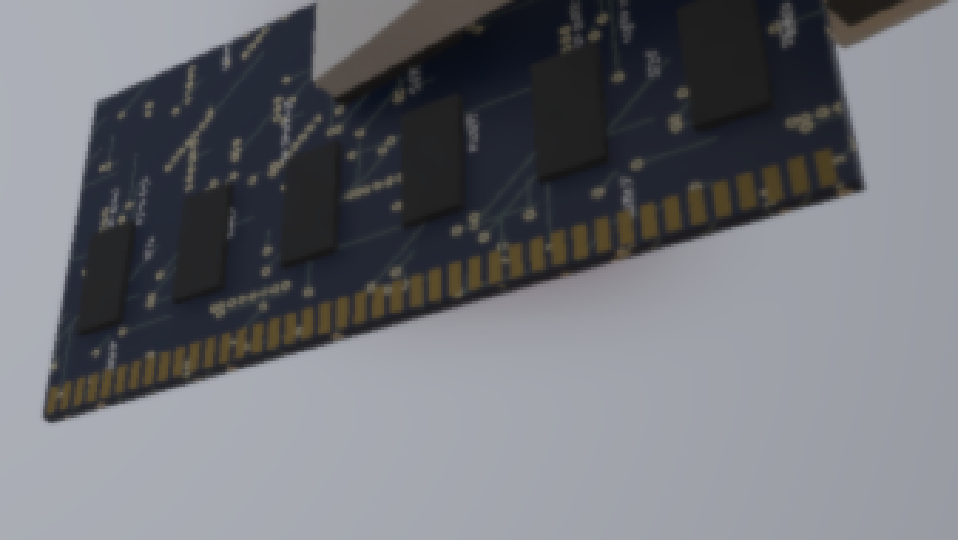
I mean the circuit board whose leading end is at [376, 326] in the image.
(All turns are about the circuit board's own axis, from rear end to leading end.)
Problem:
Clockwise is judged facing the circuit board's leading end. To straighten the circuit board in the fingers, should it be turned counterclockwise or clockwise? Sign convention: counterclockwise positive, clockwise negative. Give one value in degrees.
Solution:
9
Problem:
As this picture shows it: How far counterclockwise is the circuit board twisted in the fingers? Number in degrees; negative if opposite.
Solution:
-9
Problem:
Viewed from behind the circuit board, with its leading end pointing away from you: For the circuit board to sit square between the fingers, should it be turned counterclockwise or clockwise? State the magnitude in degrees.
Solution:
9 deg clockwise
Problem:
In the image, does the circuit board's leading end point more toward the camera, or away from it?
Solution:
Toward
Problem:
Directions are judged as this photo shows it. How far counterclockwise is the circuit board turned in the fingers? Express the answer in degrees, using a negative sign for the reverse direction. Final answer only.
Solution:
-9
